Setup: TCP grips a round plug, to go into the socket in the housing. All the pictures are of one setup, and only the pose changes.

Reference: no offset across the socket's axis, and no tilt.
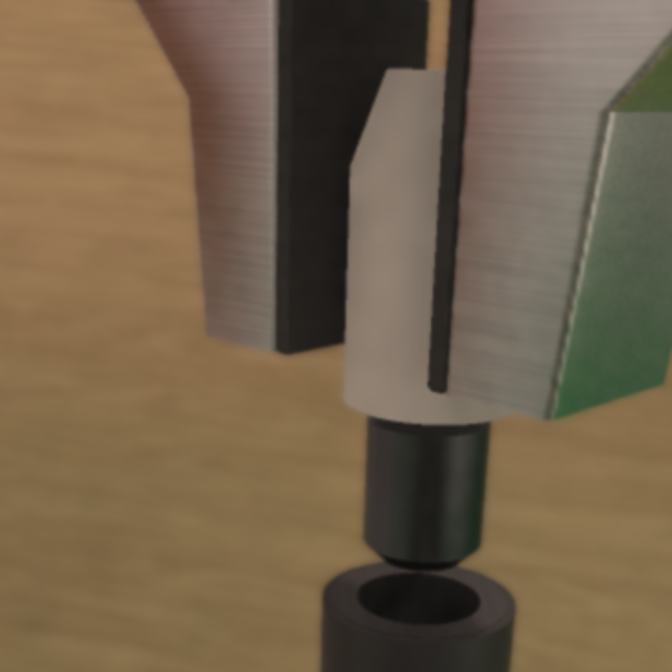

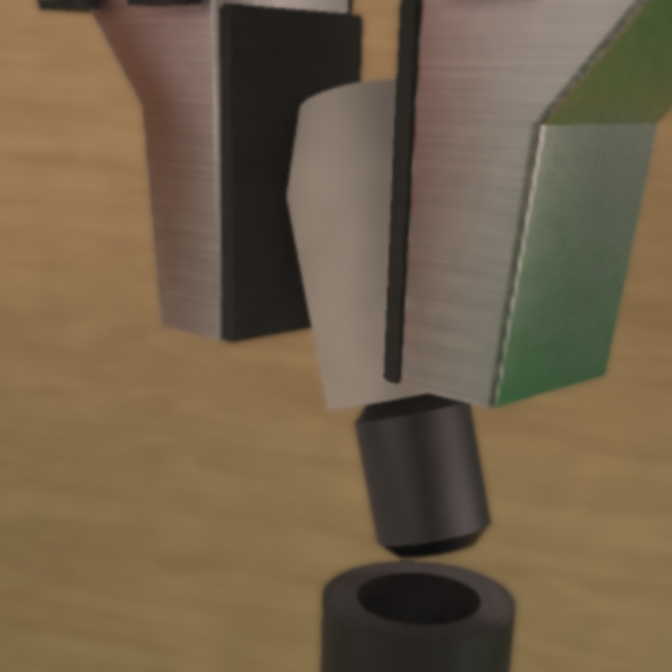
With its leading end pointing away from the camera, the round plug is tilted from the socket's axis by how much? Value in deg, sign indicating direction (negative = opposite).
-12

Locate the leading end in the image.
(436, 549)

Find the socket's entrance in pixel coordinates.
(418, 598)

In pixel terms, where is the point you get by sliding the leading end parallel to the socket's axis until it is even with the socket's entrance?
(434, 590)

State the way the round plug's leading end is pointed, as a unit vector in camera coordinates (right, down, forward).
[0.19, 0.97, 0.12]

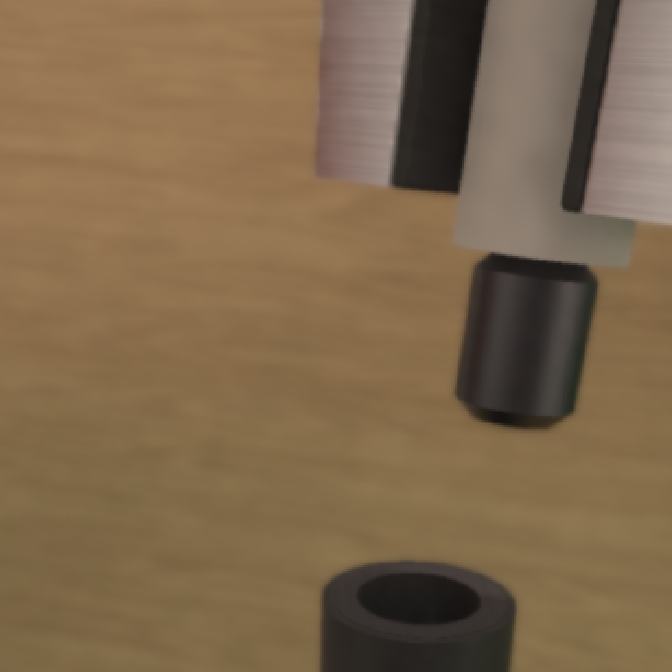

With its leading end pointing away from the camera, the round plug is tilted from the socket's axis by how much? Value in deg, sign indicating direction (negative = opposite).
-4

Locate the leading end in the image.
(511, 419)

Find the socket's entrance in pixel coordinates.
(418, 598)

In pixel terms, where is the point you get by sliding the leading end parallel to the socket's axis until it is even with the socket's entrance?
(496, 588)

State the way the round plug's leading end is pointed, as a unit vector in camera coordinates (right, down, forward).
[-0.12, 0.95, 0.30]

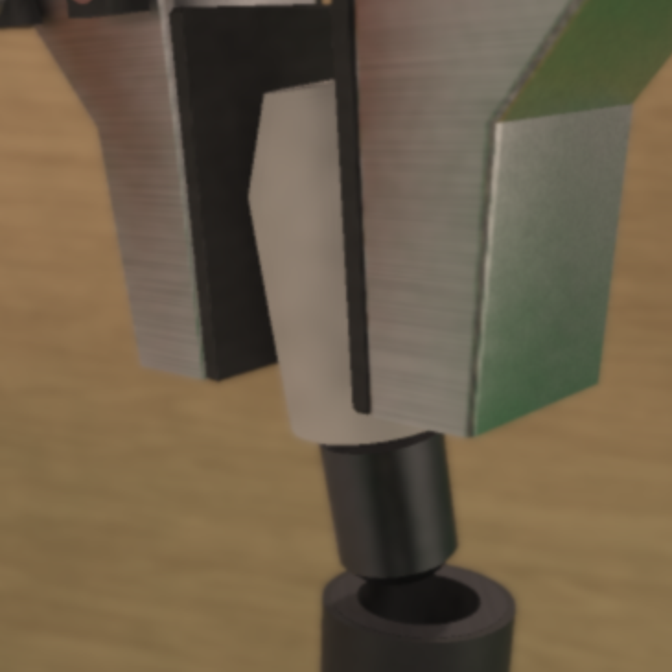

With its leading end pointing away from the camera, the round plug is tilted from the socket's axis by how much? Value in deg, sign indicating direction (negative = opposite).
3

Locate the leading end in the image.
(400, 566)

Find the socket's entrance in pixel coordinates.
(418, 598)

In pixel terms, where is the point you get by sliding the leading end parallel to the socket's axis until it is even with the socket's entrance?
(398, 605)

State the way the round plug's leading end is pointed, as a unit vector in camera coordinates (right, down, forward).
[0.16, 0.91, 0.38]

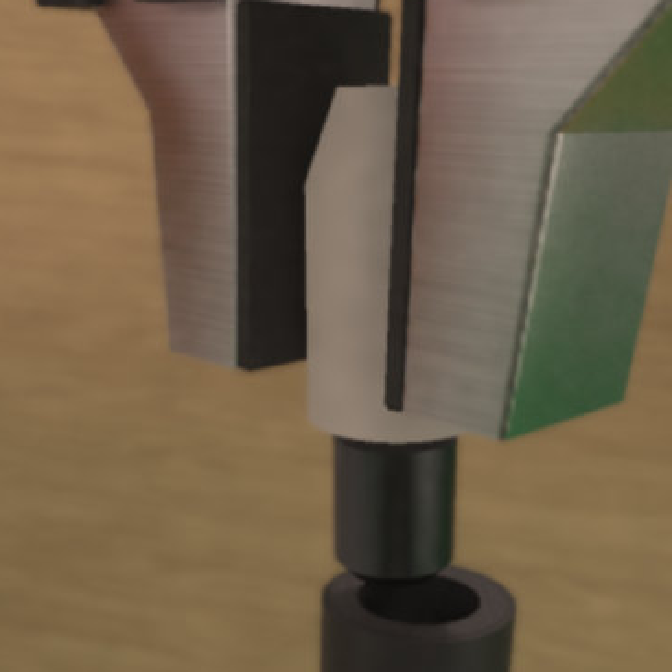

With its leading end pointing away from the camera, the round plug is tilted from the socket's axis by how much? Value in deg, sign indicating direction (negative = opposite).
1

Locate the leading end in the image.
(393, 569)

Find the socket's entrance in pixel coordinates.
(418, 598)

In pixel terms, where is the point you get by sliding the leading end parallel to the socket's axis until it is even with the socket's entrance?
(391, 600)

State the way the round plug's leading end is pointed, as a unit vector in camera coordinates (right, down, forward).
[0.01, 0.93, 0.37]

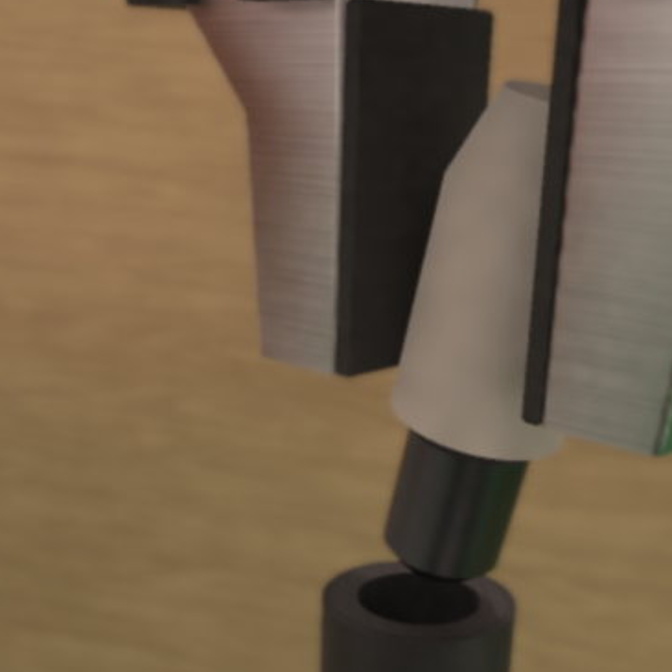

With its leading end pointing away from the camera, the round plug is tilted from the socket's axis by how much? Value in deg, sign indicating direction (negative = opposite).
8

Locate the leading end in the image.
(436, 559)

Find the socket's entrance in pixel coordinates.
(418, 598)

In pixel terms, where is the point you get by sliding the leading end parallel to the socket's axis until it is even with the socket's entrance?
(434, 595)

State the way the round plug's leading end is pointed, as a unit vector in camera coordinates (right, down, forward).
[-0.18, 0.85, 0.49]

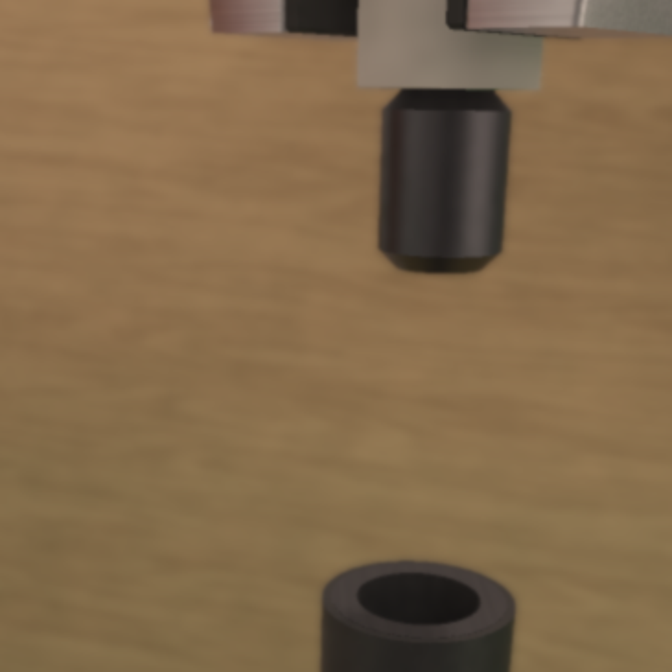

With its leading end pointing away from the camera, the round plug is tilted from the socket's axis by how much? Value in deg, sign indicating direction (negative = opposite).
-1

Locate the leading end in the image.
(438, 268)

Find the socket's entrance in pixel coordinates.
(418, 598)

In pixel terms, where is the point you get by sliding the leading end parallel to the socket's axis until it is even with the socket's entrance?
(420, 579)

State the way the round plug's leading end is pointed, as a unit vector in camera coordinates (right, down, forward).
[-0.01, 0.94, 0.35]

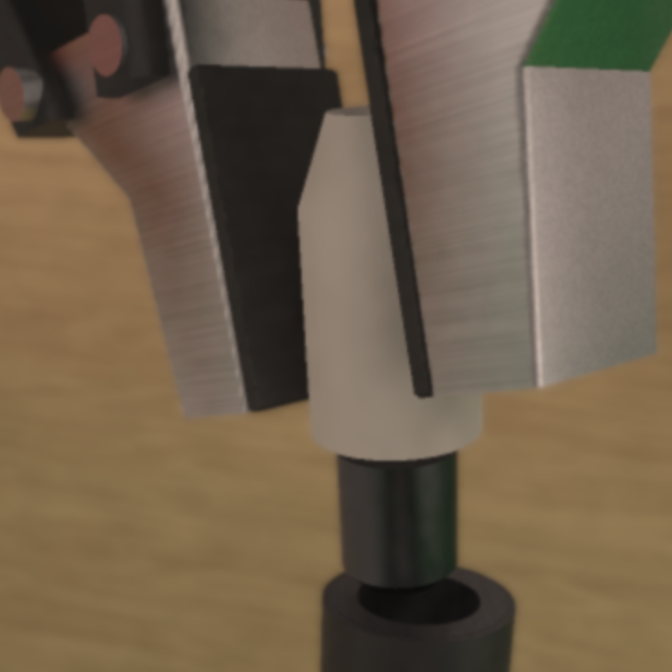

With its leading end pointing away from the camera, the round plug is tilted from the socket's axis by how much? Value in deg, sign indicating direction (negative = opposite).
4

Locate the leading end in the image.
(400, 575)

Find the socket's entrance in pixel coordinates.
(418, 598)

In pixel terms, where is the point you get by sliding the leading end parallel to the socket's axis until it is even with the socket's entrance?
(399, 591)

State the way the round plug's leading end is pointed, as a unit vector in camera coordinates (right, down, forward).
[0.05, 0.91, 0.41]
